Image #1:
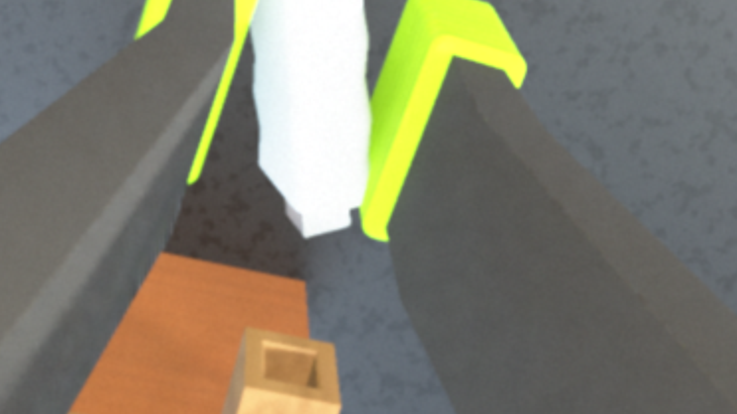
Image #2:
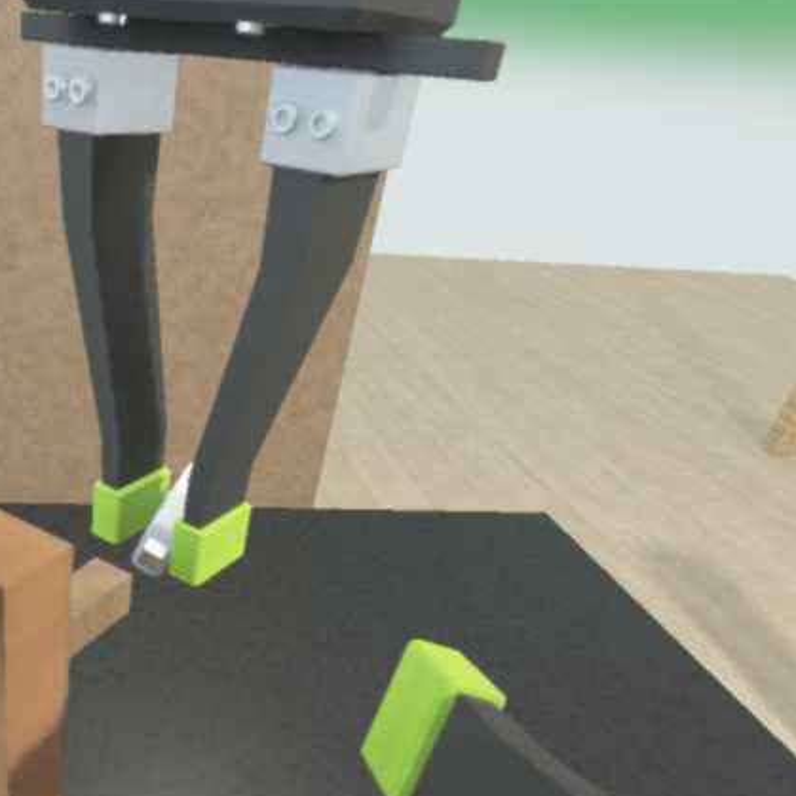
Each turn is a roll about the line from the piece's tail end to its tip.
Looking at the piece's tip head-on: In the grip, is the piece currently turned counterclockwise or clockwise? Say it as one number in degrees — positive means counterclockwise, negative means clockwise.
-20
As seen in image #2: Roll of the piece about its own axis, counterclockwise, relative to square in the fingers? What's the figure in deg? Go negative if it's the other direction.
-20
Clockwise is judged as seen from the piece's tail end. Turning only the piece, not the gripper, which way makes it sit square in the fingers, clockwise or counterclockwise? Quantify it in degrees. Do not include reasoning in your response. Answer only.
20° clockwise
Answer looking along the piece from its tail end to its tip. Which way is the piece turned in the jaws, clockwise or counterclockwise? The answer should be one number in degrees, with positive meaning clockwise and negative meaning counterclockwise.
-20
